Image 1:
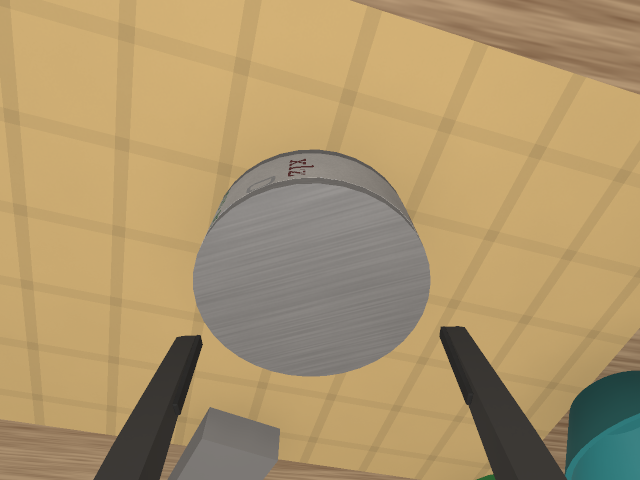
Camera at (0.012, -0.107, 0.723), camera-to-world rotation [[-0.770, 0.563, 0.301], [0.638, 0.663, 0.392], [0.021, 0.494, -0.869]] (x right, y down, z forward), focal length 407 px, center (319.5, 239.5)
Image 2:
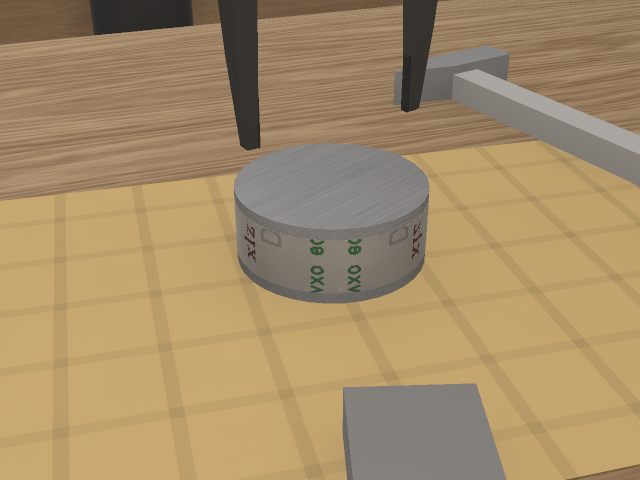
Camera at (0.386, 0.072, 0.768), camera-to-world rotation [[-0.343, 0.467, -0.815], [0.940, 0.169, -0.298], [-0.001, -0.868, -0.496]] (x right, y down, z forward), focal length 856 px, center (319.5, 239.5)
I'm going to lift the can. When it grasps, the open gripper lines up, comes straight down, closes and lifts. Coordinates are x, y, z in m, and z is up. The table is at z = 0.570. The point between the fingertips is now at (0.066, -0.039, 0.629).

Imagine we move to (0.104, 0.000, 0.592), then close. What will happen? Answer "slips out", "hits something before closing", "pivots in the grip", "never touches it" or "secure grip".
never touches it
